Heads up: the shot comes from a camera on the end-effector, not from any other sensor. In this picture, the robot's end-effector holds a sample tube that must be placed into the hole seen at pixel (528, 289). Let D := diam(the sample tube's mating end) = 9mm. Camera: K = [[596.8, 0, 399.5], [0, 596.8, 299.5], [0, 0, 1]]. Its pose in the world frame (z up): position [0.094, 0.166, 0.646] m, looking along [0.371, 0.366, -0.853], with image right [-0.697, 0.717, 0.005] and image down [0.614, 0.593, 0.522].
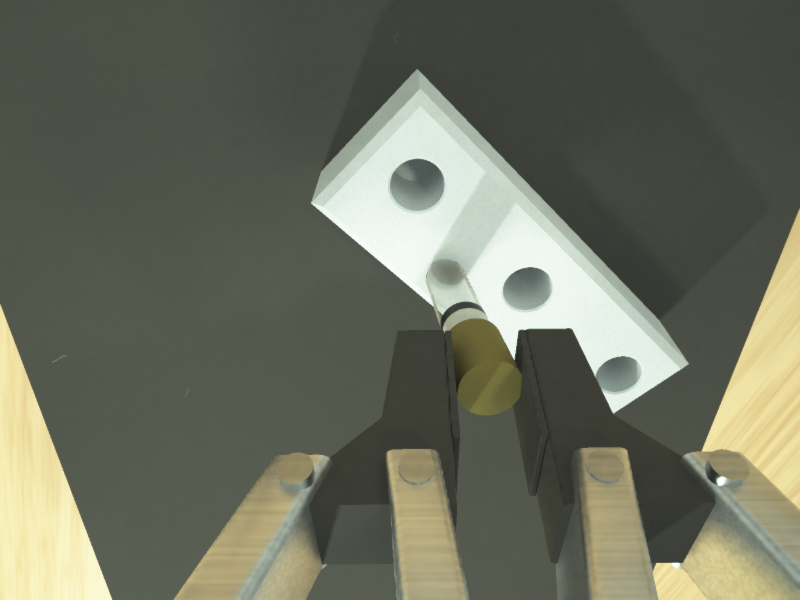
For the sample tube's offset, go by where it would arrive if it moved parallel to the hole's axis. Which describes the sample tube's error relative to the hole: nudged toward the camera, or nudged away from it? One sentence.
It's nudged toward the camera.
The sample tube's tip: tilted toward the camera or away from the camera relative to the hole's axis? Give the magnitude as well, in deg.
2° away
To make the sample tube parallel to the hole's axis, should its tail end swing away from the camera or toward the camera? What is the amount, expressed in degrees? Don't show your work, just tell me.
2° away
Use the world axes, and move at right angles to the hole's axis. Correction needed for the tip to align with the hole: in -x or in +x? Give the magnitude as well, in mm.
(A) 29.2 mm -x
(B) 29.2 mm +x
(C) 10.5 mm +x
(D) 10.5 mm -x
D
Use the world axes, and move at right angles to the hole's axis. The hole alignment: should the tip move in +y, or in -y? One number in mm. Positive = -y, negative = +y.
-16.4
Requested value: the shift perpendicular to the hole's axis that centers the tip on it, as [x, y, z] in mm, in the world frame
[-10.5, 16.4, 0.0]
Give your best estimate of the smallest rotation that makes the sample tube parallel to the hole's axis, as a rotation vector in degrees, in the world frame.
[2, 7, 0]
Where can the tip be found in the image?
(444, 276)
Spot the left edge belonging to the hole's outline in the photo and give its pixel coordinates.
(503, 296)
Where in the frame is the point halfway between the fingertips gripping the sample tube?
(481, 361)
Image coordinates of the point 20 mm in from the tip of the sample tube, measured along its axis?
(463, 321)
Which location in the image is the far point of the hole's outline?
(532, 310)
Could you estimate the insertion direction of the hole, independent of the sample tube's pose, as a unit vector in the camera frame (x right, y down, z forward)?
[0.00, -0.52, 0.85]
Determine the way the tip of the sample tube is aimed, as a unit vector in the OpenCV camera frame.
[-0.11, -0.46, 0.88]
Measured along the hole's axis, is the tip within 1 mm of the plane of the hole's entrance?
Yes
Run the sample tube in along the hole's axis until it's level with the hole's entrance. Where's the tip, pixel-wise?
(444, 275)
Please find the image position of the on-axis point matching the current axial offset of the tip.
(528, 291)
